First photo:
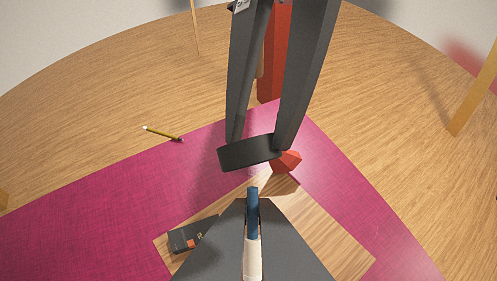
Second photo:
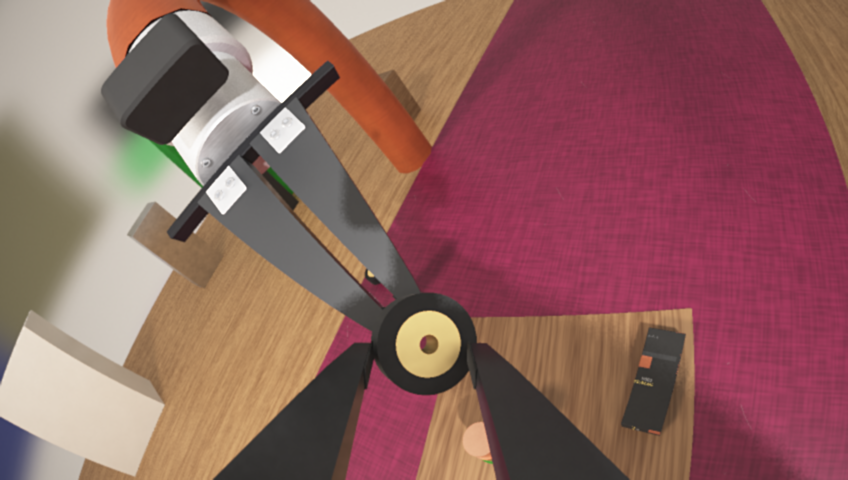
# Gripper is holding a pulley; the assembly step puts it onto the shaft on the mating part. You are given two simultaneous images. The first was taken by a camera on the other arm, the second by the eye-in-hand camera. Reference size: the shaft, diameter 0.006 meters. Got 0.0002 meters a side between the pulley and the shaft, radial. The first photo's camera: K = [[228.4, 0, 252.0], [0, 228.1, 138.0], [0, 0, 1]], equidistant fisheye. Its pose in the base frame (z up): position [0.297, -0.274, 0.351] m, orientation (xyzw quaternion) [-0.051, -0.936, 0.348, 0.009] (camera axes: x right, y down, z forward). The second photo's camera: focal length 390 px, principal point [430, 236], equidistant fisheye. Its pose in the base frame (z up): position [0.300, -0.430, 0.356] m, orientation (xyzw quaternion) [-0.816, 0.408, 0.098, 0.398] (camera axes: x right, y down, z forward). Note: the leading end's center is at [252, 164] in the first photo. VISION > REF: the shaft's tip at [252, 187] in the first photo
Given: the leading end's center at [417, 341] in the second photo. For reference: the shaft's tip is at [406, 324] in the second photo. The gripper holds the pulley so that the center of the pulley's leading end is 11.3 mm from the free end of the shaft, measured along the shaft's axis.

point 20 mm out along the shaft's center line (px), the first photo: [252, 149]
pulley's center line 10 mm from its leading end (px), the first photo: [247, 146]
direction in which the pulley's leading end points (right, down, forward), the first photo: [0.27, 0.96, -0.08]
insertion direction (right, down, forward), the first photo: [0.00, 1.00, 0.04]
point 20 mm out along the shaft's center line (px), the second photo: [405, 334]
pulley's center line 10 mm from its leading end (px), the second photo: [426, 343]
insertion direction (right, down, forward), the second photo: [-0.04, 0.07, 1.00]
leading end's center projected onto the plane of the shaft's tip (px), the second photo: [417, 335]
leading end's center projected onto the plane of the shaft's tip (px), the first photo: [252, 185]
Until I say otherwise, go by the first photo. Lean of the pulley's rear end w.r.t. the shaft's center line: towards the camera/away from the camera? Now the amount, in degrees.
away, 7°
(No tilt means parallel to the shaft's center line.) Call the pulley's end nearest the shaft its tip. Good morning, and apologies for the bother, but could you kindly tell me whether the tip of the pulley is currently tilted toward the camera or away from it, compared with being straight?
Toward
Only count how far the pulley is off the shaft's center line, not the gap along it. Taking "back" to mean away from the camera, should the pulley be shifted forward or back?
forward
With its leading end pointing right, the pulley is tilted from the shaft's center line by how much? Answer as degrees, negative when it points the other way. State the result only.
+16
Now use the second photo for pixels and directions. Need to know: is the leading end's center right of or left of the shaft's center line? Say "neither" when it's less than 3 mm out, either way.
right
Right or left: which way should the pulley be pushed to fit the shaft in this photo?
It should be pushed to the left.
